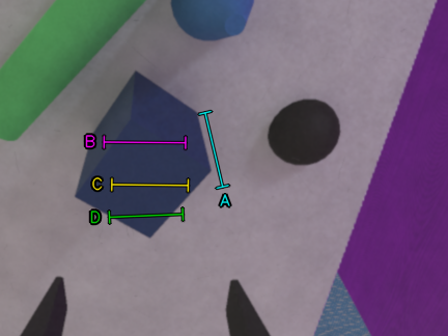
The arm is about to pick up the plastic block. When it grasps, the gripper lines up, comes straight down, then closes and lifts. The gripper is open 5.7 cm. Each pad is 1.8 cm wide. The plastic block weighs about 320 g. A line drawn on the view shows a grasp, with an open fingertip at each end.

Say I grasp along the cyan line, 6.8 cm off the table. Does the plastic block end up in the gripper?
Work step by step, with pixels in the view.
Open fingertips: (205, 112) and (222, 186)
Way in: clear.
The fingers overlap it by 2.5 cm from their tips.
They meet a corner or a slope.
That's too steep for friction to hold.
Answer: No
